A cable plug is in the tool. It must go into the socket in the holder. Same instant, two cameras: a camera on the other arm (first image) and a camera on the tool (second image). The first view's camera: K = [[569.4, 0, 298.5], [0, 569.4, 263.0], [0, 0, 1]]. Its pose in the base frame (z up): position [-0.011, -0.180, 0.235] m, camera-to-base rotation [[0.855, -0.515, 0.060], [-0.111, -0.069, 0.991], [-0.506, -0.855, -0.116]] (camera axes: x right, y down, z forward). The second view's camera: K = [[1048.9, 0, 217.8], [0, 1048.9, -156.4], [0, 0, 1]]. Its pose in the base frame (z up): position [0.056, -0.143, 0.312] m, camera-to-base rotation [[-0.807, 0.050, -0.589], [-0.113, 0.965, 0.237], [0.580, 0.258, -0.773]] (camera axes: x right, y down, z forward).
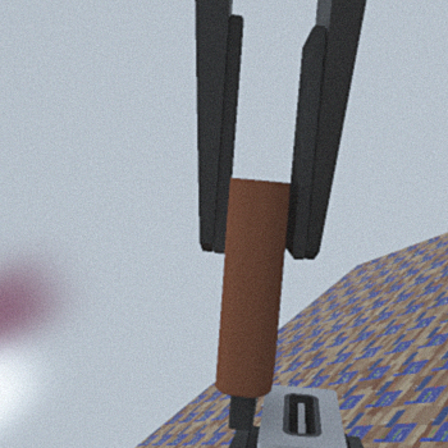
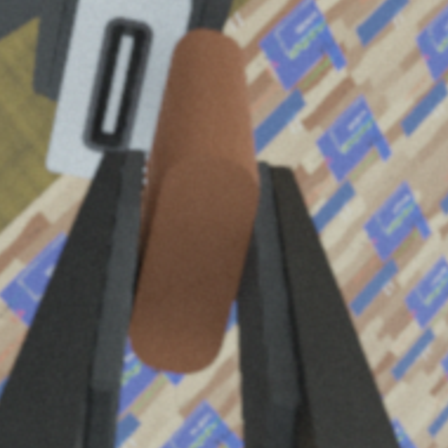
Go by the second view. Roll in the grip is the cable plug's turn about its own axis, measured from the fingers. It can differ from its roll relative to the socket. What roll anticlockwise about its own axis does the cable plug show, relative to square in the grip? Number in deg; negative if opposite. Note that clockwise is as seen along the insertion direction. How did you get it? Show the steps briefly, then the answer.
Across its tip, its midline runs from (180, 90) to (210, 96)
Square in the fingers, that would run from (180, 91) to (210, 94)
So it's rolled about 7° clockwise
=> -7

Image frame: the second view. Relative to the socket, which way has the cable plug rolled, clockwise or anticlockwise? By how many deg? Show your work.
Across its tip, its midline runs from (180, 90) to (210, 96)
Matched to the socket, that would run from (180, 90) to (210, 96)
So it's rolled about 0°
=> 0°
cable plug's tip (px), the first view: (244, 410)
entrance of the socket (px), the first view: (301, 413)
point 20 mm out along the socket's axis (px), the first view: (311, 312)
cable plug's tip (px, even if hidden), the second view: (195, 93)
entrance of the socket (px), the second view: (117, 86)
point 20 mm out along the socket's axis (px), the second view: (104, 151)
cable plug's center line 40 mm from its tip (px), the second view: (193, 247)
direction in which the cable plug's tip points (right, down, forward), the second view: [-0.02, -0.17, 0.99]
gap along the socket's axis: 0.1 mm
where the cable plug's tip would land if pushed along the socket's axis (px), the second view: (195, 93)
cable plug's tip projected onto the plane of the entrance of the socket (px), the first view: (244, 411)
